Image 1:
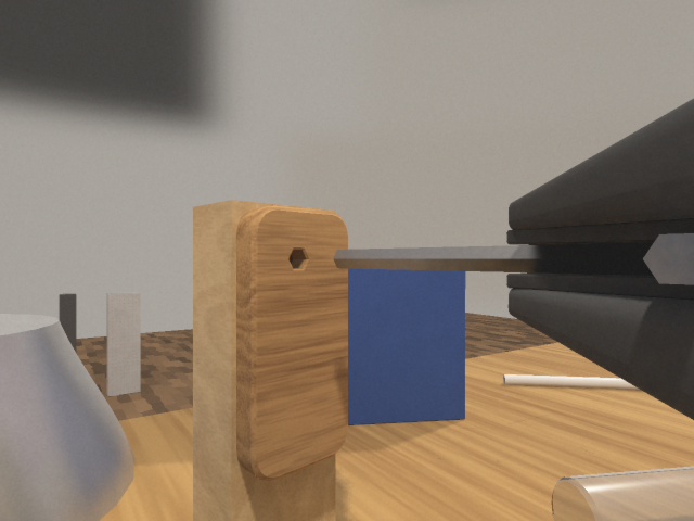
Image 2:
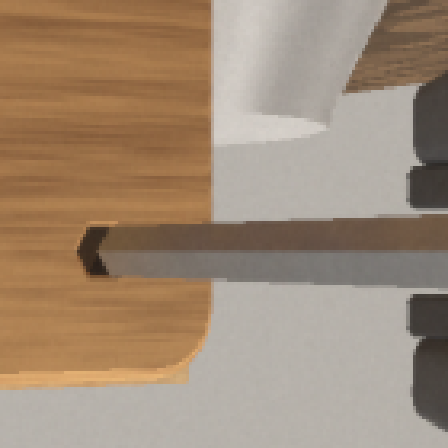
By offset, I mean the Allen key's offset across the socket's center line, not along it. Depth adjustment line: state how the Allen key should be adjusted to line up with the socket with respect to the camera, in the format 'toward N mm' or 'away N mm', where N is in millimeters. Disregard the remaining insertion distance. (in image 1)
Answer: toward 3.5 mm

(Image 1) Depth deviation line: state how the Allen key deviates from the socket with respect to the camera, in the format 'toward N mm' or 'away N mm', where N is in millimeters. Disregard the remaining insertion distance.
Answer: away 3.5 mm
